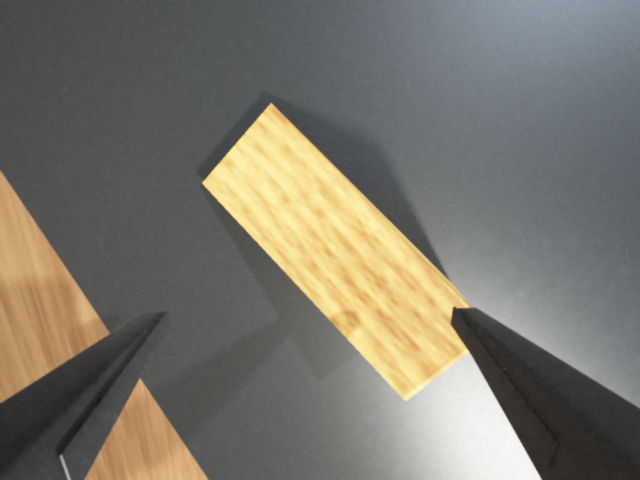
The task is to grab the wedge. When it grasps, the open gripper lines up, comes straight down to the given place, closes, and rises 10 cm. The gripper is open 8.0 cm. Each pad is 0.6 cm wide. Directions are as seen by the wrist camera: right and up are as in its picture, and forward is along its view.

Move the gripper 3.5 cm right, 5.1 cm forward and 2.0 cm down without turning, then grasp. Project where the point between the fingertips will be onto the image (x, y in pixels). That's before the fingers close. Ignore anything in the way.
[395, 337]

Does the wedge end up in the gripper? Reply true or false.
false

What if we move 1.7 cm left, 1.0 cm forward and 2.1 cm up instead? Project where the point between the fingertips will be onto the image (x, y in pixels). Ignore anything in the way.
[258, 242]

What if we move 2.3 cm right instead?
[391, 317]
